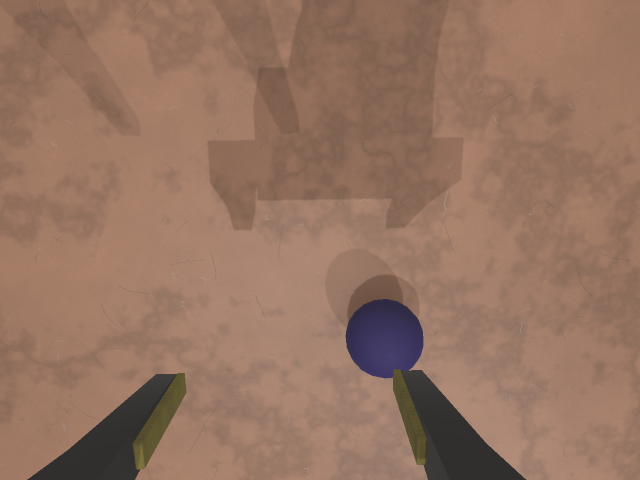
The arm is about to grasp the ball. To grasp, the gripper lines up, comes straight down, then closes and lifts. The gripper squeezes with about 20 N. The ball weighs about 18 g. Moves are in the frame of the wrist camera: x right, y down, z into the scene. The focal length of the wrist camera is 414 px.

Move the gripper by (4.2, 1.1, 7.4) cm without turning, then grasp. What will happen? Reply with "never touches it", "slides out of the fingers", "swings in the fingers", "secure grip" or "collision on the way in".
secure grip

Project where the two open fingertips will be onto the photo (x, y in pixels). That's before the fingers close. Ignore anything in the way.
(319, 352) and (450, 350)

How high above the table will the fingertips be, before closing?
2.3 cm
